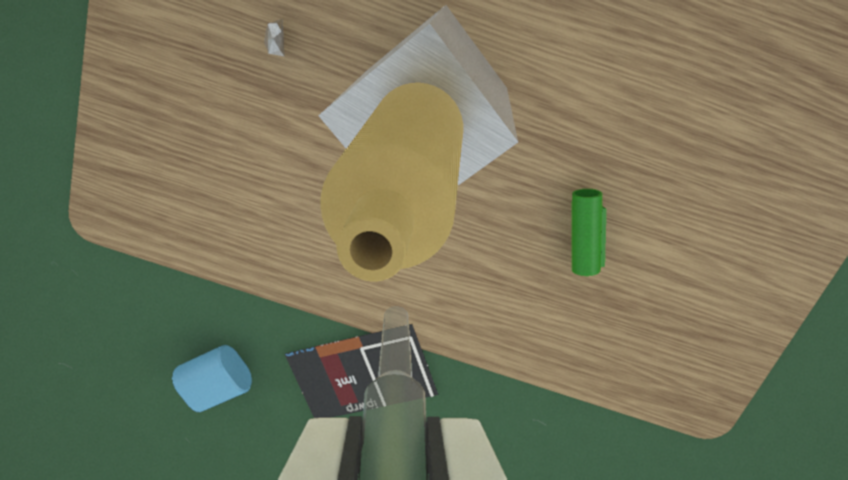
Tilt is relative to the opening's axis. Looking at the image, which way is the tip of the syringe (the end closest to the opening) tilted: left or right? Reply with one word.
left

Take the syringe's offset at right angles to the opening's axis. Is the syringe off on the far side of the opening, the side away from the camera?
Yes

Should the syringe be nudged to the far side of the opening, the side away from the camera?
No

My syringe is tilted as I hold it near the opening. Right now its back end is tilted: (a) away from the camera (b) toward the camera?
a

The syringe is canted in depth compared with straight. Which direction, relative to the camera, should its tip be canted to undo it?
Away from the camera

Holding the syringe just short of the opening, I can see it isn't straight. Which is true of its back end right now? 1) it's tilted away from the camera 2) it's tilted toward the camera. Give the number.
1

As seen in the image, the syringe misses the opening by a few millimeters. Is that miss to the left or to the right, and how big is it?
To the right, 8.4 mm

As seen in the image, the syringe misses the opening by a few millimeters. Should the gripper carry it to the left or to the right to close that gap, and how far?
To the left, 8.4 mm

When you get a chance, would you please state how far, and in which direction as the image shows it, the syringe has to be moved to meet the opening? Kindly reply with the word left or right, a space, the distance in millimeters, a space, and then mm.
left 8.4 mm
